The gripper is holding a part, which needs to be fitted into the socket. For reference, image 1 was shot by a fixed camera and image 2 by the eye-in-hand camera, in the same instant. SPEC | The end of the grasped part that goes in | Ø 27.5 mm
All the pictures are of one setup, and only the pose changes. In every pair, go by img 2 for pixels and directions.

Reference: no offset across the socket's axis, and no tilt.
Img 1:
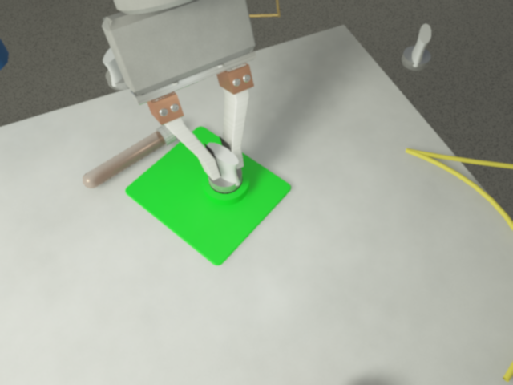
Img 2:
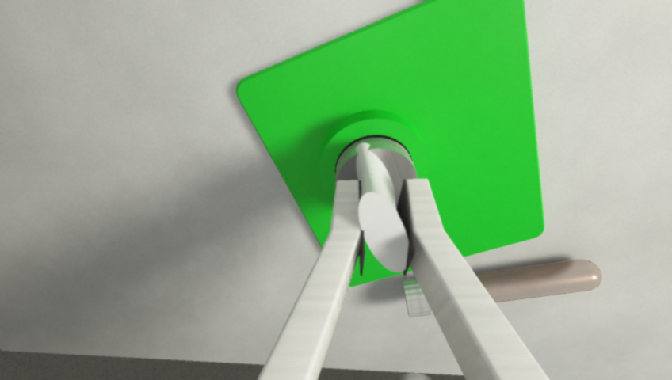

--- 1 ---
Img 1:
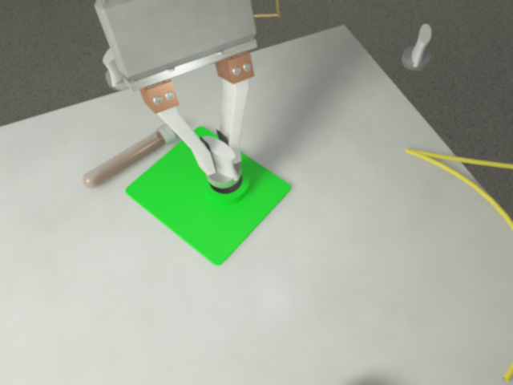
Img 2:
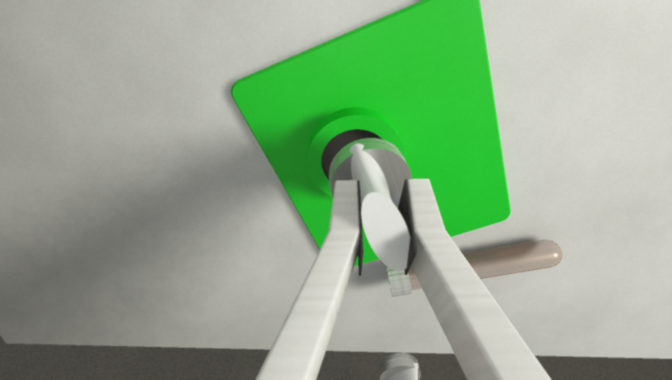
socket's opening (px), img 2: (355, 161)

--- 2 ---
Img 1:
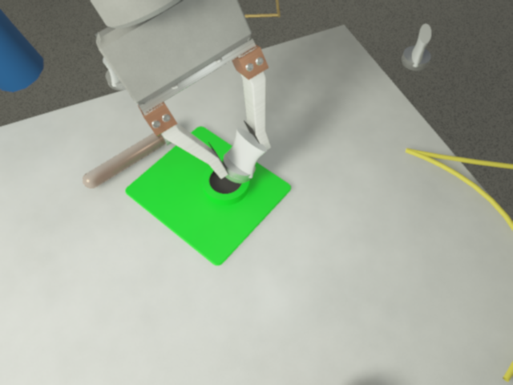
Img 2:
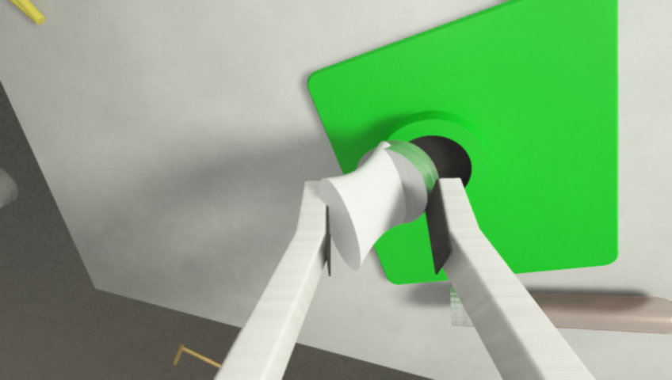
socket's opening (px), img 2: (430, 171)

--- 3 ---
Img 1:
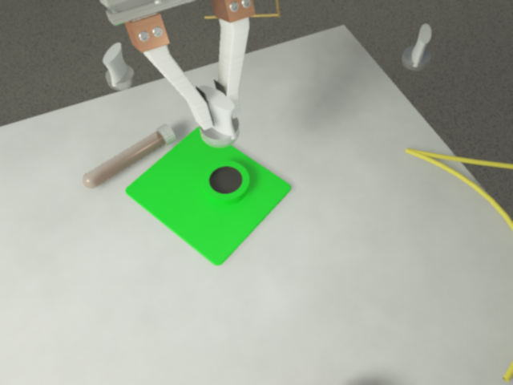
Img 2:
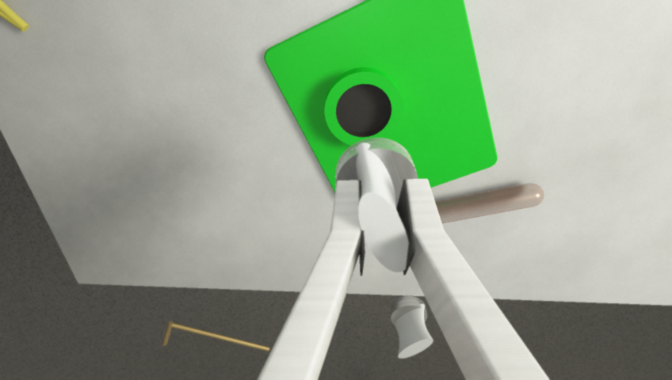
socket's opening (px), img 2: (363, 111)

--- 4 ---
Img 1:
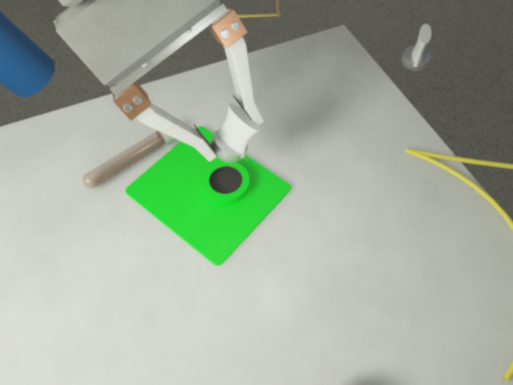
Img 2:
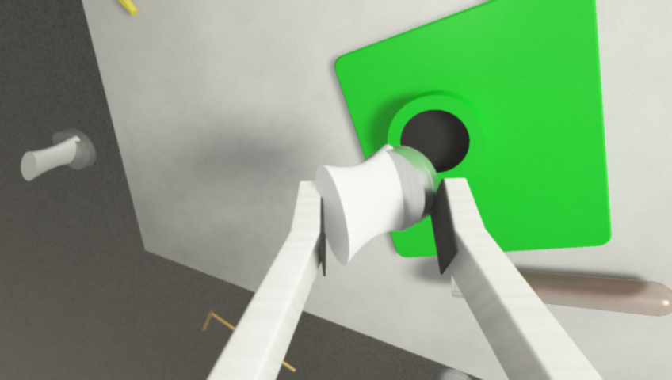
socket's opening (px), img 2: (433, 142)
